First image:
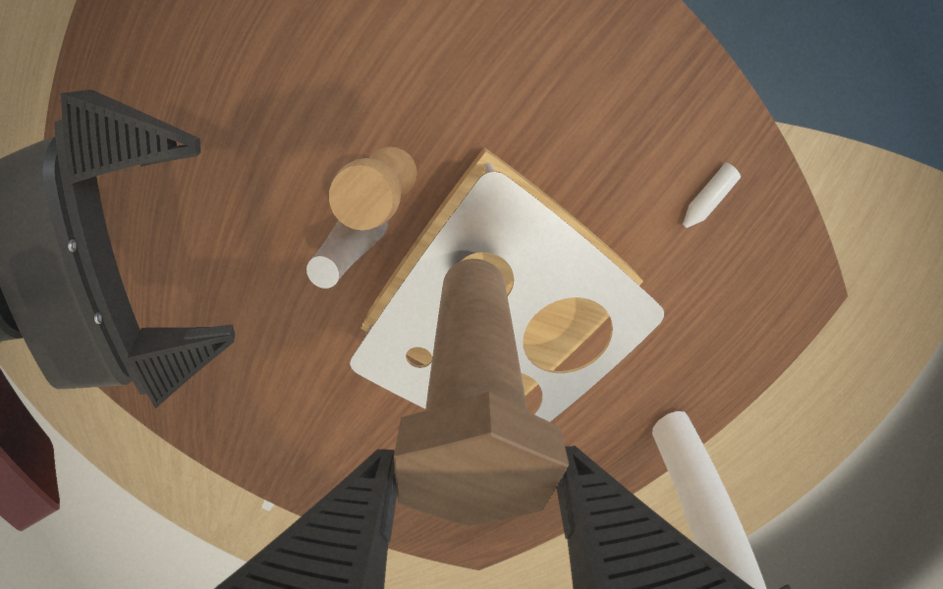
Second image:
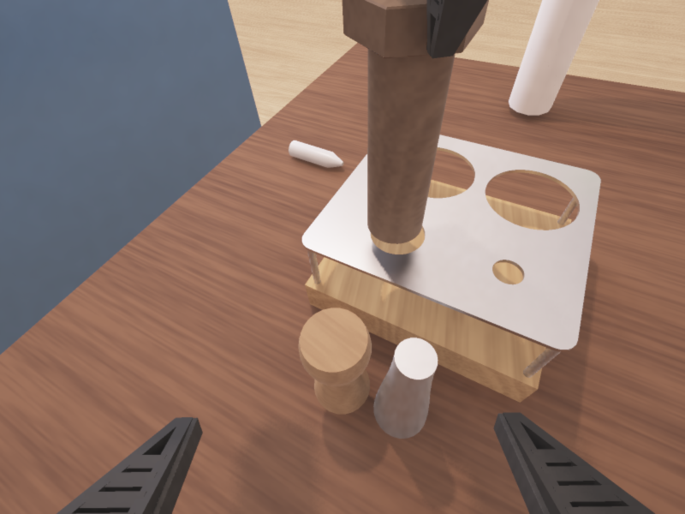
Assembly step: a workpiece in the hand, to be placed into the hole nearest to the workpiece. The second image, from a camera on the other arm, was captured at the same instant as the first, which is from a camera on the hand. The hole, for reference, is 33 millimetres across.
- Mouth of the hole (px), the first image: (483, 281)
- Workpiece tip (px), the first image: (473, 287)
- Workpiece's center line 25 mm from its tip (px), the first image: (474, 314)
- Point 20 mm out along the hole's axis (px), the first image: (484, 299)
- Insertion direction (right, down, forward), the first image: [0.00, -0.48, 0.88]
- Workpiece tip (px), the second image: (394, 223)
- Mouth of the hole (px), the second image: (397, 232)
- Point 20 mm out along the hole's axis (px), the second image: (400, 209)
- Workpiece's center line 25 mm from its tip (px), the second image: (397, 188)
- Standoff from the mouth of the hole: 14.8 mm
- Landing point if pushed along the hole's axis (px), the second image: (392, 240)
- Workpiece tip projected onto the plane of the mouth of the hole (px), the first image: (473, 274)
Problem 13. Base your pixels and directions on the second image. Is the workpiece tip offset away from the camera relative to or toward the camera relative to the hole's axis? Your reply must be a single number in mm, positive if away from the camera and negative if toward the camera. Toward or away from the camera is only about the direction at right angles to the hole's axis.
-6.0
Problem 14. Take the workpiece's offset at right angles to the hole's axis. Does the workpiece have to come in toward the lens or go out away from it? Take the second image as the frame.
out
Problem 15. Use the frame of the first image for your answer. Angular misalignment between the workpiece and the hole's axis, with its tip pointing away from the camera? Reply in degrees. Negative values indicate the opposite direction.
0.0
